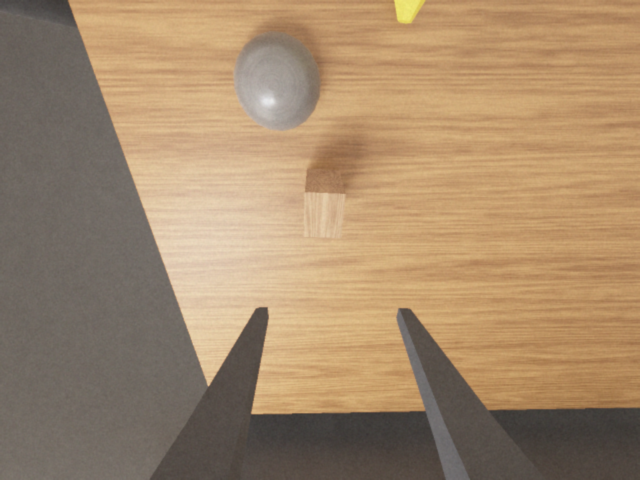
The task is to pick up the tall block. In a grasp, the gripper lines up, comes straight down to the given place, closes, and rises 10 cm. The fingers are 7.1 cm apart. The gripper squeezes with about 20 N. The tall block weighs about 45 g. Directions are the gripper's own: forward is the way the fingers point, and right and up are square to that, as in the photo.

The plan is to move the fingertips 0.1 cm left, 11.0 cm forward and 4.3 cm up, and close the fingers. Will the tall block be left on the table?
Yes
